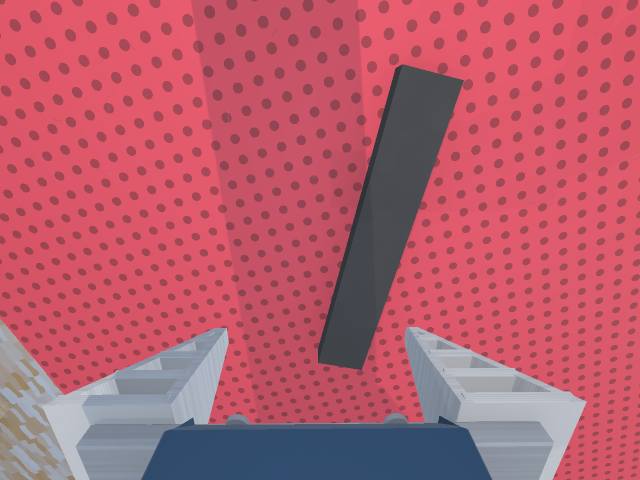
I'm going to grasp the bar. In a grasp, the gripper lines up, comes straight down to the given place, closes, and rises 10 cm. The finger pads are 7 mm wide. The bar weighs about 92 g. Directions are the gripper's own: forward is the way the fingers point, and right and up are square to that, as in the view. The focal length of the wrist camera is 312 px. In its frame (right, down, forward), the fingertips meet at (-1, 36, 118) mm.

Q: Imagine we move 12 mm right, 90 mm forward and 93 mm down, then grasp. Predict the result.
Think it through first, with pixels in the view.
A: Open fingertips: (288, 357) and (377, 356)
Their height above the table: 10 mm
Way in: clear.
The fingers overlap it by 5 mm from their tips.
Width at the pads: 35 mm
Once gripped, the pads press on it about 5° from head-on.
Weight: about 92 g
Center of mass: (376, 241), 95 mm horizontally from the middle of where it's gripped
The pads can hold that.
Answer: It's held firmly, and lifts cleanly.
